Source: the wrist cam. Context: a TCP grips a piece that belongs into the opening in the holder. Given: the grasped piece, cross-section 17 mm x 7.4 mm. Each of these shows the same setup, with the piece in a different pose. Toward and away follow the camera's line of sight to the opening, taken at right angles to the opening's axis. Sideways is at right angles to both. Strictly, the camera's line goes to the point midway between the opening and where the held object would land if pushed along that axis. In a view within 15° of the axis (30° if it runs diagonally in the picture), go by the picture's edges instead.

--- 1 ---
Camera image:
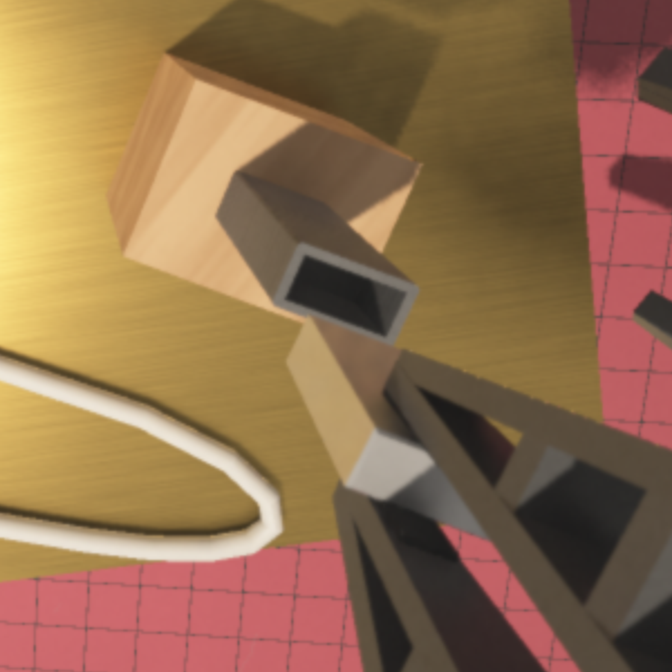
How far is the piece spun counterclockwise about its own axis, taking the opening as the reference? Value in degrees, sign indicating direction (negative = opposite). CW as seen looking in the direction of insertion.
0
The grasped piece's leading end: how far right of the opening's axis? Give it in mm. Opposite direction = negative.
-9
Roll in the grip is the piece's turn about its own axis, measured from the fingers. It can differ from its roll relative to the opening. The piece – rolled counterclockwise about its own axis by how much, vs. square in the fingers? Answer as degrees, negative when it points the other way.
0
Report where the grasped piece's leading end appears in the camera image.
(356, 359)
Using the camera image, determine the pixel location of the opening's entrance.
(345, 296)

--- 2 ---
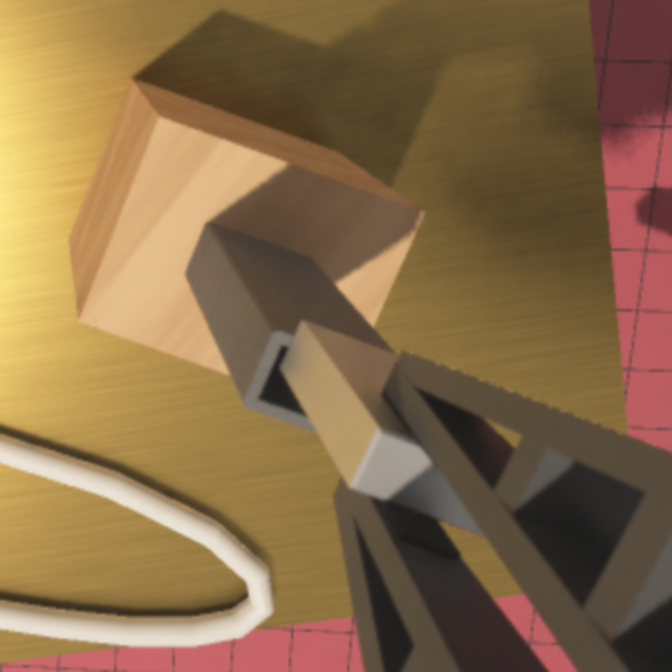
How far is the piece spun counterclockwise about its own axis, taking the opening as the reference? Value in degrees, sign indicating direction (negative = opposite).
-1
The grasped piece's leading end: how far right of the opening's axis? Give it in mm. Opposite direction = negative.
4
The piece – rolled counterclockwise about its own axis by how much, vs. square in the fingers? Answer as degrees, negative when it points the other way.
0
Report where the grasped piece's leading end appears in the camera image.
(349, 364)
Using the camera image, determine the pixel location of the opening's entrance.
(332, 394)

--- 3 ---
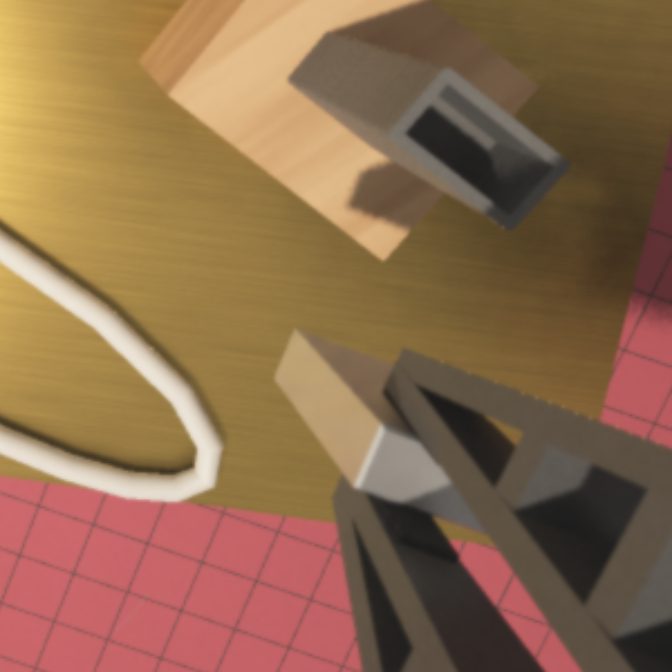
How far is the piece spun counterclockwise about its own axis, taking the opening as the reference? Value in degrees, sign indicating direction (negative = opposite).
17
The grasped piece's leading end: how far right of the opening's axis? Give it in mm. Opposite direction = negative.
-17
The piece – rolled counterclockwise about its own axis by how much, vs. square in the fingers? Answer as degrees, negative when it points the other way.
0
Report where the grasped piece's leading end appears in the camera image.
(342, 373)
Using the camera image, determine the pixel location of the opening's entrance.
(479, 150)

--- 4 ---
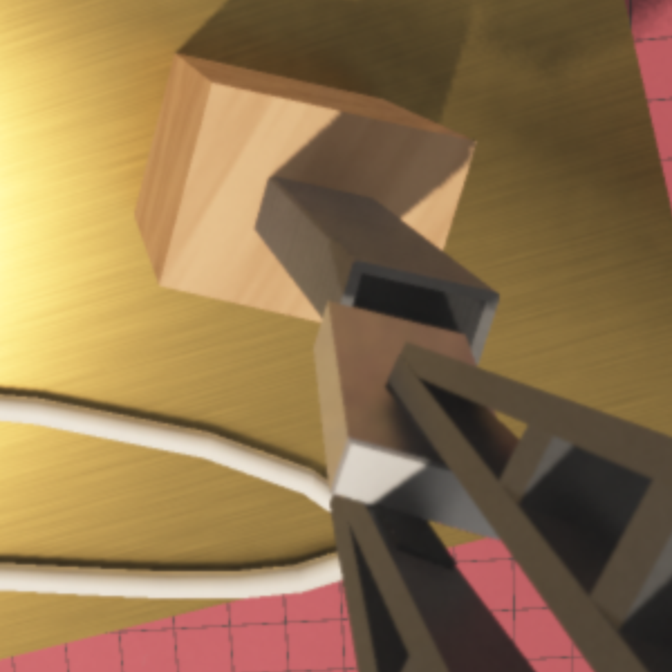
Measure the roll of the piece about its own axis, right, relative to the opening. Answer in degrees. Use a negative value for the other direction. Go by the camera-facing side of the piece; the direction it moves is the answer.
-3
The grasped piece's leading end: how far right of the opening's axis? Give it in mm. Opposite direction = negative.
-8
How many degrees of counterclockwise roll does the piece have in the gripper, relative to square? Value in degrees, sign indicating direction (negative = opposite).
10
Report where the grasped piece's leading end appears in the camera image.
(387, 339)
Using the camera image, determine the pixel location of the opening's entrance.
(415, 314)
